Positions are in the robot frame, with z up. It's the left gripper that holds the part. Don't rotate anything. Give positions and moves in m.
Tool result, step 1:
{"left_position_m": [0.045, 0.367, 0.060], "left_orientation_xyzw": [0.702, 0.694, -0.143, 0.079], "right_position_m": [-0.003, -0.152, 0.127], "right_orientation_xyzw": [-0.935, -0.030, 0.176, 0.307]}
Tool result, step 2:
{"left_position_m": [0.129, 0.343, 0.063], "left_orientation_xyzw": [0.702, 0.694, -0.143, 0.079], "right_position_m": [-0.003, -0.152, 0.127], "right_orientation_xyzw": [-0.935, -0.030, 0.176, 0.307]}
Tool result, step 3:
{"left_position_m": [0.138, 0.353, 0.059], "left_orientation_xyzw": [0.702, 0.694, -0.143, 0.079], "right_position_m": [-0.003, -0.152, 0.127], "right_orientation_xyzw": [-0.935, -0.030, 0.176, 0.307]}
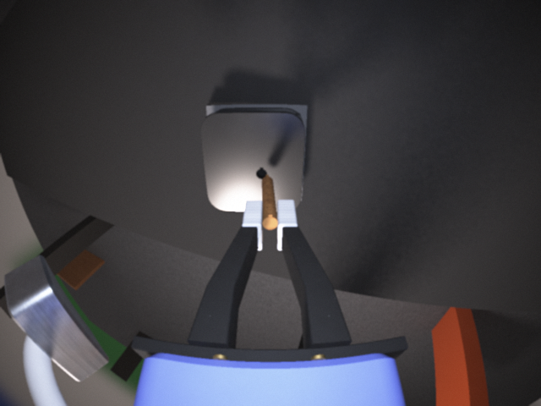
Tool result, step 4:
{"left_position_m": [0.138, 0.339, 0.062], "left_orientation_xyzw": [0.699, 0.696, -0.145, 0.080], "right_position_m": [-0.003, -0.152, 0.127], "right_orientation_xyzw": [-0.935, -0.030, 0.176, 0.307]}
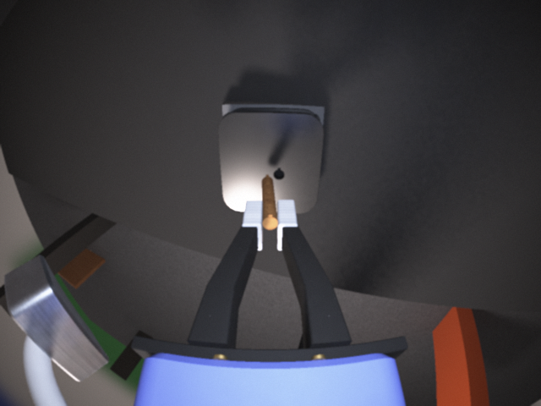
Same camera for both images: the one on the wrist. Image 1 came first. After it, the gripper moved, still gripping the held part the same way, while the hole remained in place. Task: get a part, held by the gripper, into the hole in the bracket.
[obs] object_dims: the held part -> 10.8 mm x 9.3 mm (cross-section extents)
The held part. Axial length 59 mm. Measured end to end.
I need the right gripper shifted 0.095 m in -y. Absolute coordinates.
[-0.003, -0.247, 0.127]
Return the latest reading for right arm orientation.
[-0.935, -0.030, 0.176, 0.307]
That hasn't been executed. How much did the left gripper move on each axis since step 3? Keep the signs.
[0.000, -0.014, 0.003]
